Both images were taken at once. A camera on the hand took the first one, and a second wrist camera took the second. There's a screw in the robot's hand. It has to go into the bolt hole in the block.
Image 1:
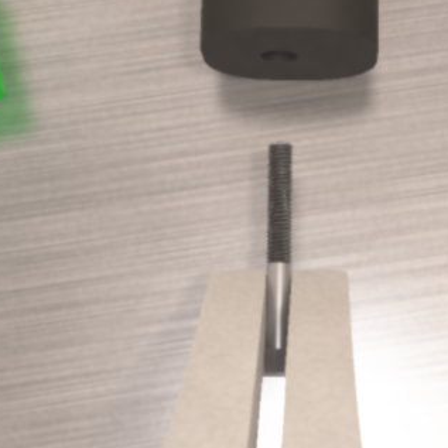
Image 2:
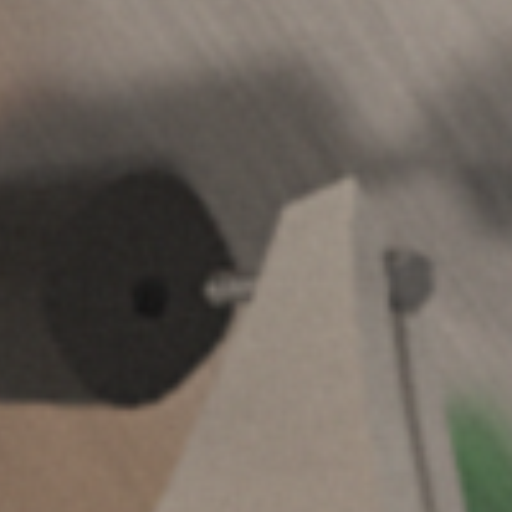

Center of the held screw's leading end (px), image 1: (280, 144)
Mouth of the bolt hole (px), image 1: (279, 56)
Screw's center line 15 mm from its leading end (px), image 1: (279, 274)
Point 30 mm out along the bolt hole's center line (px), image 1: (275, 314)
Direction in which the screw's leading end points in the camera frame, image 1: [-0.01, -0.97, 0.23]
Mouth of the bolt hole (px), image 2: (151, 296)
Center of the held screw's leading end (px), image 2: (219, 288)
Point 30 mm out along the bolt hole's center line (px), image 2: (358, 289)
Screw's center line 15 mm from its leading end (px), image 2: (325, 284)
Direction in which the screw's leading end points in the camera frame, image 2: [-0.71, 0.17, 0.68]
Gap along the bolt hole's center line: 10.5 mm
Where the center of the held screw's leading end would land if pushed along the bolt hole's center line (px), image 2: (153, 291)
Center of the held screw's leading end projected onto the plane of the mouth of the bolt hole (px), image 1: (281, 57)

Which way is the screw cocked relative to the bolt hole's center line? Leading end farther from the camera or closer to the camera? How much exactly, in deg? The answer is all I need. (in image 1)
0°

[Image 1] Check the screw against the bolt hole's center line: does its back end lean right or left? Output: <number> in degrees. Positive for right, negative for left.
0

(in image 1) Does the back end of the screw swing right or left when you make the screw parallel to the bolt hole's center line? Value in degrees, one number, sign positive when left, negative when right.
0

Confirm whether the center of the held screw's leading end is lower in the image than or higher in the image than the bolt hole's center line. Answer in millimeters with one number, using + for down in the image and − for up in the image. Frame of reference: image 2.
-0.5
